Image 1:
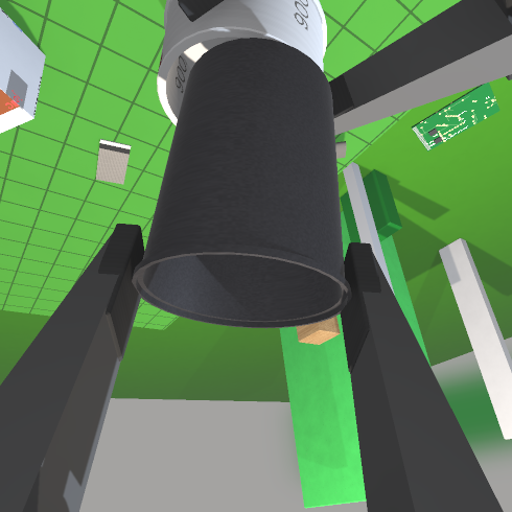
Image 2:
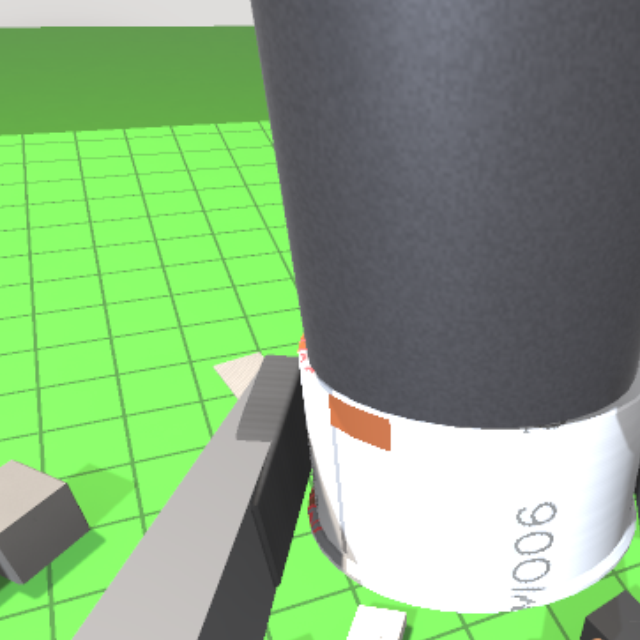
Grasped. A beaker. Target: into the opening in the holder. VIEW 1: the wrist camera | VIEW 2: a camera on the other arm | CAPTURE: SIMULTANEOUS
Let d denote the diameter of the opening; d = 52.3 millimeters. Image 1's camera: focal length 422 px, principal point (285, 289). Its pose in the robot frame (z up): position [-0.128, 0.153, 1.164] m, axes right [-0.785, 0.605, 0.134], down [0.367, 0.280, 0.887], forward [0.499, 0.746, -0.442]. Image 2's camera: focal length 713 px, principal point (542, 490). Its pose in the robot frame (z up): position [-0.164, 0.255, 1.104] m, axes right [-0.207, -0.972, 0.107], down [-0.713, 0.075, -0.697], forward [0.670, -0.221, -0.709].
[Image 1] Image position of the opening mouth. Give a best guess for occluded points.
(241, 104)
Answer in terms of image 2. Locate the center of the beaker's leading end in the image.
(476, 349)
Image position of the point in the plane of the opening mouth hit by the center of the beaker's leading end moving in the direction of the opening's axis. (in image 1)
(260, 99)
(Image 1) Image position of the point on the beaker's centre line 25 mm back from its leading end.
(255, 162)
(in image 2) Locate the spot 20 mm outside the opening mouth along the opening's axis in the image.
(487, 217)
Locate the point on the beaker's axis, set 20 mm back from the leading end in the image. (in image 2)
(482, 215)
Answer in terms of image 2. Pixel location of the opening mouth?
(482, 342)
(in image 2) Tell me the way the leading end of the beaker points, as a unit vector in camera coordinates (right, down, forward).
[-0.09, 0.83, 0.55]
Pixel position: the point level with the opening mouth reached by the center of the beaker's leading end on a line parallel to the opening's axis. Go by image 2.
(475, 360)
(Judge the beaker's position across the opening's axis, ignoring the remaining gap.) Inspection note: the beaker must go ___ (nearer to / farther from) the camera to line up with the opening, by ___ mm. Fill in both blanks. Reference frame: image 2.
Farther from, 7 mm
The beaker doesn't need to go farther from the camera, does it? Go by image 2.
Yes, it does.
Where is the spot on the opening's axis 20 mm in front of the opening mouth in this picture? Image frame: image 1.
(237, 150)
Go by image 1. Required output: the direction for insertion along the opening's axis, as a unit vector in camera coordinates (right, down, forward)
[0.03, -0.93, 0.35]
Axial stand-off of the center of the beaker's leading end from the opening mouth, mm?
2 mm
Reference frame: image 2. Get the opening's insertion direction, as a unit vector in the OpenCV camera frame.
[-0.09, 0.82, 0.56]
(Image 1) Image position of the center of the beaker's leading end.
(260, 103)
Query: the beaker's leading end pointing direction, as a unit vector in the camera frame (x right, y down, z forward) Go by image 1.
[0.04, -0.93, 0.36]
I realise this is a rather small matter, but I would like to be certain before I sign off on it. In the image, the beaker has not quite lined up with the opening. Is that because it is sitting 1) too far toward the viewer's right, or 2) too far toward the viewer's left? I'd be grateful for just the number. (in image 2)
2
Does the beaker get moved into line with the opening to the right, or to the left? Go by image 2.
right
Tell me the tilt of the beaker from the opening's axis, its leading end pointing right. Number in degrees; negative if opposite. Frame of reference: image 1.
1
